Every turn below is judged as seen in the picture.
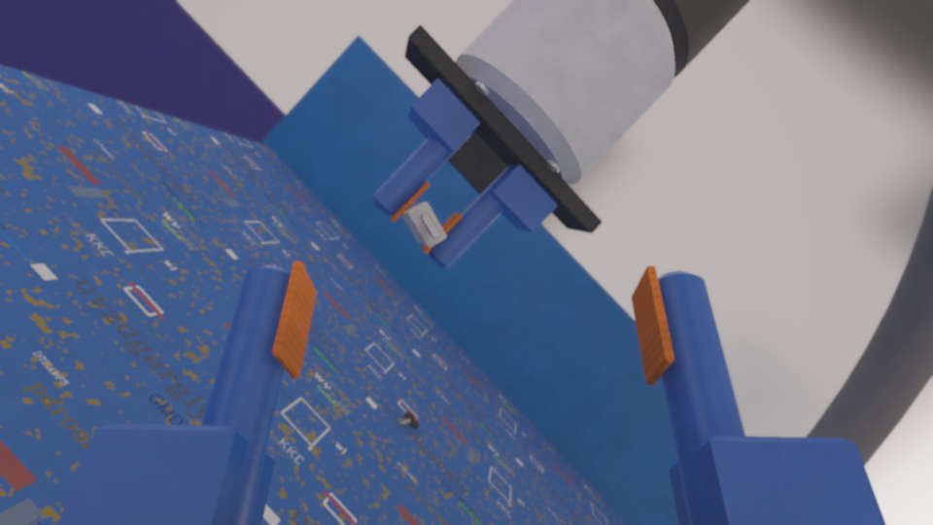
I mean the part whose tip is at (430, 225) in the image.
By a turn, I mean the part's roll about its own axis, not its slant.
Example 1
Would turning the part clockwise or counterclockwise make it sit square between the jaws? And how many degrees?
Counterclockwise, 15.4 degrees
